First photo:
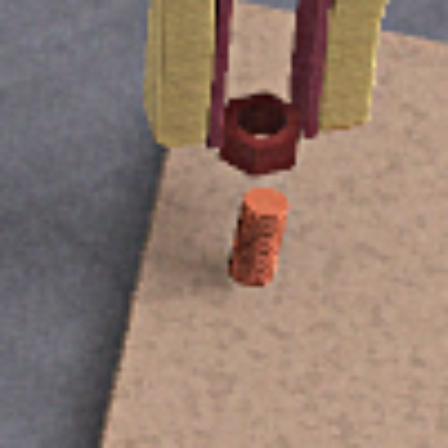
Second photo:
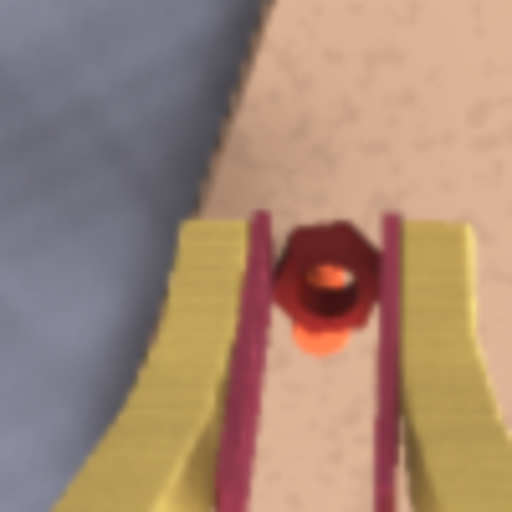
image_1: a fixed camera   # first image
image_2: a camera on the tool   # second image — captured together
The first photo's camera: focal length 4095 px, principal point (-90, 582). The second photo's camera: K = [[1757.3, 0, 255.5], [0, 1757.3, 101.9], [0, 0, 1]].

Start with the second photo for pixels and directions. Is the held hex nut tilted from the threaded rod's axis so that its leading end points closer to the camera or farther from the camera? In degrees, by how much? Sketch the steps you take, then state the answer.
Leading end at (329, 261)
10 mm back along its center line: (324, 325)
If it were straight, that would be at (337, 320)
The difference has a component of 3.8 px farther from the camera
At about 8.81 px/mm, that's 3.8 / 8.81 = 0.4 mm
Its rear end leans asin(0.4 / 10) = 2° that way, so its leading end points closer to the camera
So: 2° closer
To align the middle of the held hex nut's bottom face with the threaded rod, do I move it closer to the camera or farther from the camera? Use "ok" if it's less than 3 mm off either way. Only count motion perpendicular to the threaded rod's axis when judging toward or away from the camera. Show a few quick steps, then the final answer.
The second photo: leading end at (329, 261), threaded rod at (321, 333)
The first photo: leading end at (258, 150), threaded rod at (266, 201)
Let g be the gap along the axis, d the offset away from the second photo's camera, and s the offset to the right in the second photo
s ≈ 1.6 mm
In the second photo it looks -6.9 mm out along the axis: 0.59 g + 0.81 d - 0.01 s = -6.9
In the first photo it looks 6.0 mm out along the axis: 0.8 g - 0.55 d + 0.25 s = 6.0
Solving: g = 0.8 mm, d = -9.1 mm
So: farther
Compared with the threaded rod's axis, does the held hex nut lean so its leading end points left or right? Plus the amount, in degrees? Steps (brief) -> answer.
Leading end at (329, 261)
10 mm back along its center line: (324, 325)
If it were straight, that would be at (337, 320)
The difference has a component of 13.1 px left
At about 10.75 px/mm, that's 13.1 / 10.75 = 1.2 mm
Its rear end leans asin(1.2 / 10) = 7° that way, so its leading end points right
So: 7° right
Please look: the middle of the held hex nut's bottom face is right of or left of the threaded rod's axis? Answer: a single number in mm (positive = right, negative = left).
+1.6
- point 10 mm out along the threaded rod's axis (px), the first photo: (280, 137)
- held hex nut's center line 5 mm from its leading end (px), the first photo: (261, 120)
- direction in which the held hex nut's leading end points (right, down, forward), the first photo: [-0.01, 0.68, 0.74]
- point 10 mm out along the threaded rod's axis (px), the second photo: (328, 394)
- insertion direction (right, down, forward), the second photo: [-0.03, -0.47, 0.88]
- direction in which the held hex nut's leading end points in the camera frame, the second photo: [0.08, -0.52, 0.85]
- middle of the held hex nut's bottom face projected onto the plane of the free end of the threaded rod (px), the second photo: (328, 256)
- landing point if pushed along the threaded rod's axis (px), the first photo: (257, 155)
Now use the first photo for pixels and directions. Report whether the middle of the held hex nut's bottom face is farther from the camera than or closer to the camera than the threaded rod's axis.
farther
